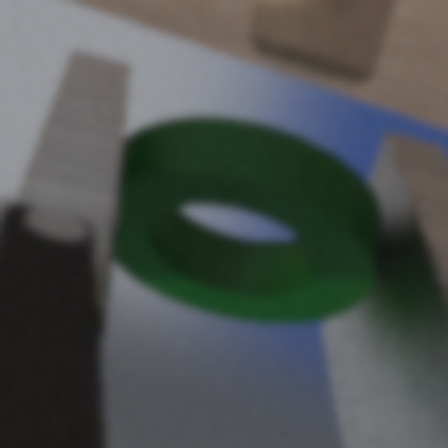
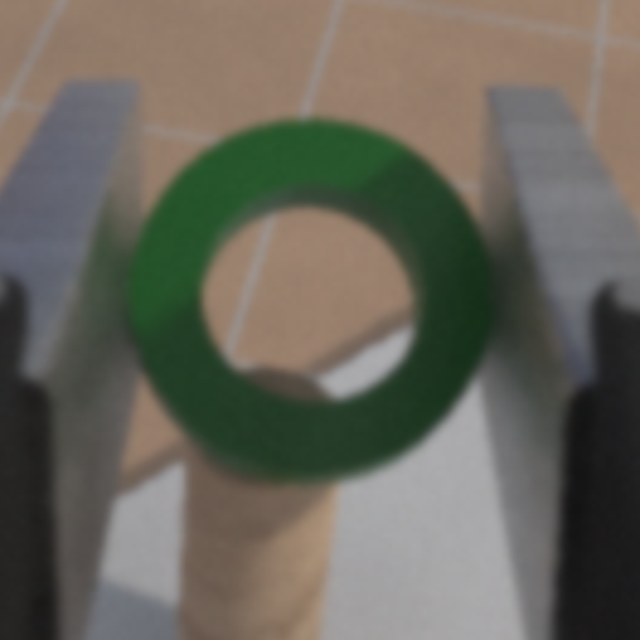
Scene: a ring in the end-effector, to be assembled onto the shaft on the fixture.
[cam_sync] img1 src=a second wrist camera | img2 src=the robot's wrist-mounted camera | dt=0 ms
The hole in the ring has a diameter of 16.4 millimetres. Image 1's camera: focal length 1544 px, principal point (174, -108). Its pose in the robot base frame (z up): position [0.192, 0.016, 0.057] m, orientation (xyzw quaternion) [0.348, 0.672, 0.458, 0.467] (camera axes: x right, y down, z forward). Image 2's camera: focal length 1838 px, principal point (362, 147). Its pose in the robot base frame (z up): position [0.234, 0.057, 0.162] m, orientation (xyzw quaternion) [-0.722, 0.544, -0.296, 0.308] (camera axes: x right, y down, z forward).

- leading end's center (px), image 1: (244, 195)
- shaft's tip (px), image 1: (306, 68)
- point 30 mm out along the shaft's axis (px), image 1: (214, 363)
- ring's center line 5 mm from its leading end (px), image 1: (234, 240)
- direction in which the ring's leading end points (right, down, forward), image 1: [0.23, -0.73, 0.65]
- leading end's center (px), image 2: (307, 310)
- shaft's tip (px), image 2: (267, 415)
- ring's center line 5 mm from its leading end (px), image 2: (312, 294)
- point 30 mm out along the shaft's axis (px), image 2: (292, 135)
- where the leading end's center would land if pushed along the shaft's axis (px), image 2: (295, 429)
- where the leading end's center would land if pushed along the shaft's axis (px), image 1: (286, 60)
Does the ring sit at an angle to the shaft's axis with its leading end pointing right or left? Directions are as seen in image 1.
left
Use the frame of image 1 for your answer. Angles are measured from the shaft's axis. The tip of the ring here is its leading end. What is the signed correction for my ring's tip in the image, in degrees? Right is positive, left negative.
4°
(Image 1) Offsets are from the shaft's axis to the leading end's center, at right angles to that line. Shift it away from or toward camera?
Away
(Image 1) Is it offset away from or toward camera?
Toward
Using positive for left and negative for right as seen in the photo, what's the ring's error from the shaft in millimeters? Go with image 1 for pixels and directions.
+2.1 mm
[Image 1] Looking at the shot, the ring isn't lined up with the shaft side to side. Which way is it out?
Left
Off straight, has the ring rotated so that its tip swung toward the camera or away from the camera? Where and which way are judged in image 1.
Away from the camera
